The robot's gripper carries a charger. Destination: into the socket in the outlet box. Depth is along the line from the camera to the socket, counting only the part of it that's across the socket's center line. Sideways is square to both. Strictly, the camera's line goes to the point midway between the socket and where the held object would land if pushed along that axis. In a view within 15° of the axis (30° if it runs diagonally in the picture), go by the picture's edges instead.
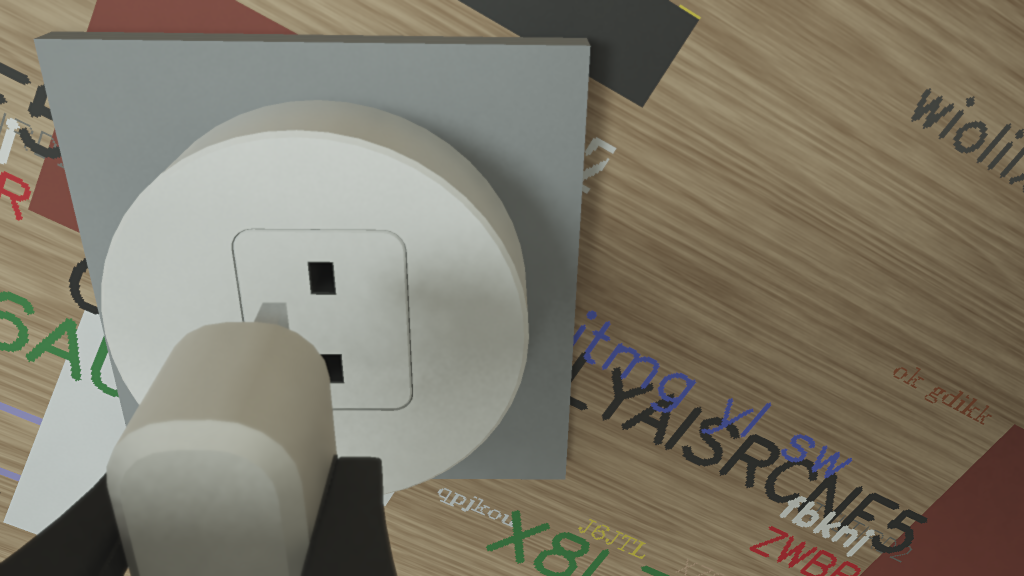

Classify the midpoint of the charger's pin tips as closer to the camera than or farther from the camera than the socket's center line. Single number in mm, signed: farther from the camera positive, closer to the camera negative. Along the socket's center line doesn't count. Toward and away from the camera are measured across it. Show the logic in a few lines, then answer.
Tip at (283, 371), socket at (326, 324)
Gap along the axis ≈ 27.8 mm
Pushed straight in, it lands at (313, 298)
Its miss has a component of 20.7 px closer to the camera
Scale that way ≈ 4.11 px/mm
Offset = 20.7 / 4.11 = 5.0 mm
Answer: -5.0
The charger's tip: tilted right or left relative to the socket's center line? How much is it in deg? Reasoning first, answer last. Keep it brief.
Tip at (283, 371)
30 mm back along its center line: (244, 481)
If it were straight, that would be at (238, 481)
The difference has a component of 6.0 px right
At about 6.95 px/mm, that's 6.0 / 6.95 = 0.9 mm
Its back end leans asin(0.9 / 30) = 2° that way, so its tip points left
Answer: 2° left
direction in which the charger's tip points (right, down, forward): [-0.04, -0.46, 0.89]
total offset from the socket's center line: 6.7 mm
